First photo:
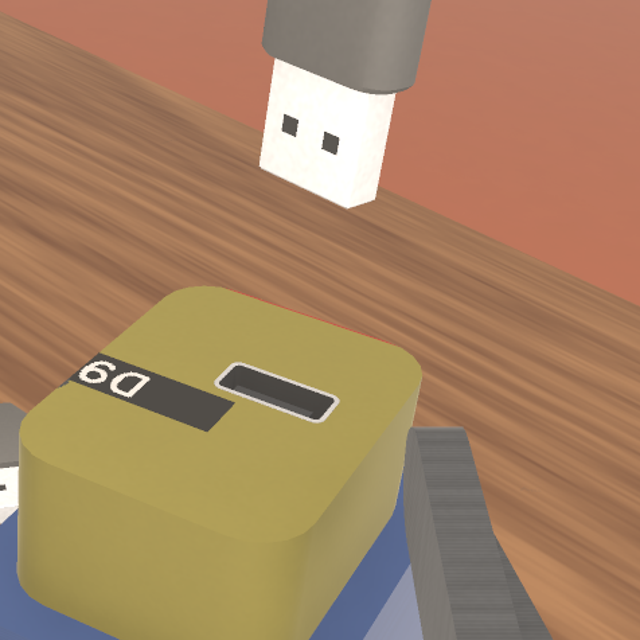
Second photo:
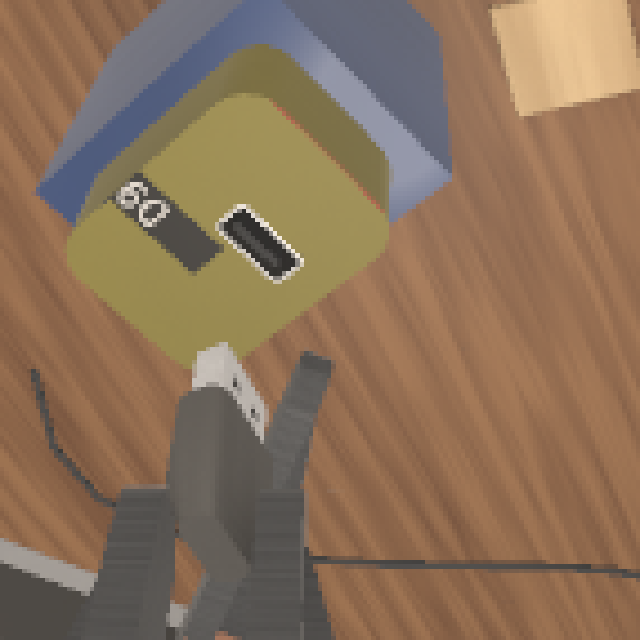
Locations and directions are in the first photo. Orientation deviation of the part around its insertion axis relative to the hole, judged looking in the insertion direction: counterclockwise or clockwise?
clockwise
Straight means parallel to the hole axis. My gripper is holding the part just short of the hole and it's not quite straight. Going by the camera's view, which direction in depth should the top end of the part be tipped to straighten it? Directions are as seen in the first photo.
Toward the camera
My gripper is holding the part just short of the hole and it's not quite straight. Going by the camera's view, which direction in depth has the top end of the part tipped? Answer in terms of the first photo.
Away from the camera
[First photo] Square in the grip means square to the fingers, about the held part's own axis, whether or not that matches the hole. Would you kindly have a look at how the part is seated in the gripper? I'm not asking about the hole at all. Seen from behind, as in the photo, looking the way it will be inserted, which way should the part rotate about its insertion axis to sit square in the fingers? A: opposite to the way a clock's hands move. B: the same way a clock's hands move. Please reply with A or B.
B
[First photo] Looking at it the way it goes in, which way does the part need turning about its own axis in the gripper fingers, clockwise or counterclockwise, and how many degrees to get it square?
24° clockwise
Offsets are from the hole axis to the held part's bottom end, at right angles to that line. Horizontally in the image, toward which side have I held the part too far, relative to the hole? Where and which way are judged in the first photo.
The right.
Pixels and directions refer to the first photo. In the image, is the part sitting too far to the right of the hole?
Yes
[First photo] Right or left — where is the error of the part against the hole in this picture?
Right
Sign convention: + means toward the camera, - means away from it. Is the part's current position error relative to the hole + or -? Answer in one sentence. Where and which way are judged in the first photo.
The error is +.
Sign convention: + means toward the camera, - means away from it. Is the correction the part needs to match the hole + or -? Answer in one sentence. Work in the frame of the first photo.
The correction is -.
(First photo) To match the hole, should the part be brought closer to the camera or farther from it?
Farther
